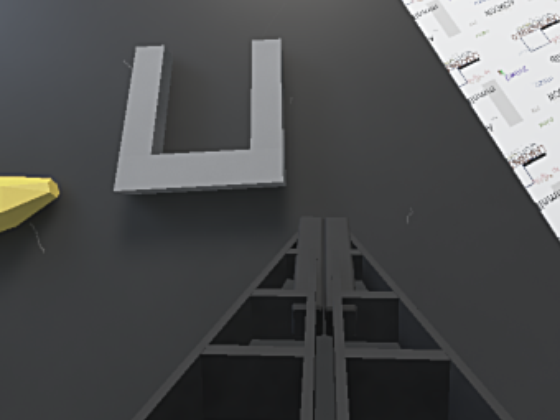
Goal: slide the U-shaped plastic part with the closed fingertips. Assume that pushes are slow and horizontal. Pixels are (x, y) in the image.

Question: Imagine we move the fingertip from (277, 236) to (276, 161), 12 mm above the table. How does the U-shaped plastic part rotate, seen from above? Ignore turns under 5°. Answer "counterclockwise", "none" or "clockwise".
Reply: counterclockwise
